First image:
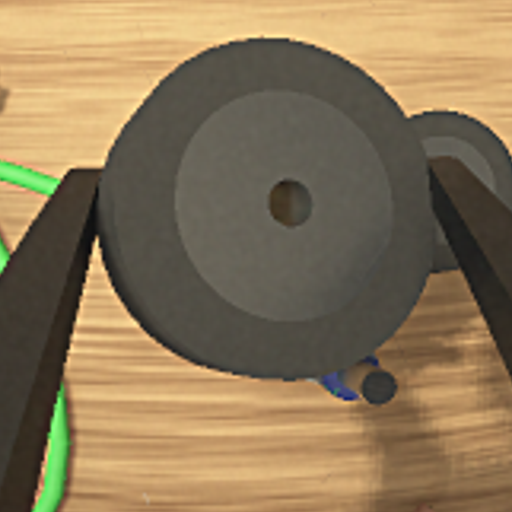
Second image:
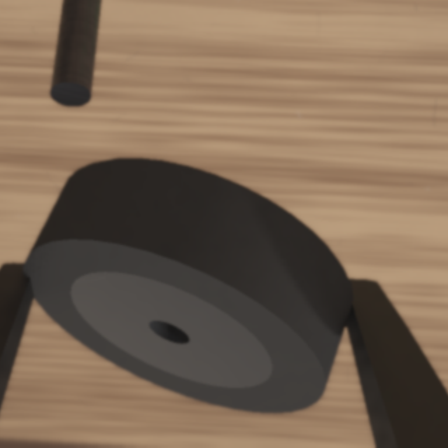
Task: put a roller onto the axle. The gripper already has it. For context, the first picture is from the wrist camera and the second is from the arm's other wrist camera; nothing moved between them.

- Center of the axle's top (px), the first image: (379, 387)
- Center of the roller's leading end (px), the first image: (251, 218)
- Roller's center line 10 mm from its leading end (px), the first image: (280, 207)
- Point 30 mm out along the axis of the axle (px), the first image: (438, 418)
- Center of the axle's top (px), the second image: (70, 95)
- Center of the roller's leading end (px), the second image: (204, 248)
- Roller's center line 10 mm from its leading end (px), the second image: (177, 311)
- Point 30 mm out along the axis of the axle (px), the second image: (42, 318)
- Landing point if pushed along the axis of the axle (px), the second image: (205, 206)
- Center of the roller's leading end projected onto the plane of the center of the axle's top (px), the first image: (249, 223)
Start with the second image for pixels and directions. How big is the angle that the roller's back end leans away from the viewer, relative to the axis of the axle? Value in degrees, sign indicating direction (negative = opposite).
+3
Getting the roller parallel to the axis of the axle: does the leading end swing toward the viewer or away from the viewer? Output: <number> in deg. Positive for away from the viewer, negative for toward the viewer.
+3
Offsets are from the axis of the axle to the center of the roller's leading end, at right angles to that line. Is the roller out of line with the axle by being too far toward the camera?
No
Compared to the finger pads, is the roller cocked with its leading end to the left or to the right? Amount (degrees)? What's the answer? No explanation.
19 degrees right
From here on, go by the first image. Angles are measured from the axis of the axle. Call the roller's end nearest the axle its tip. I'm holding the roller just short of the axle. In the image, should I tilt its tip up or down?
Up
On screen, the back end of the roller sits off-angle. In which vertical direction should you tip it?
Down
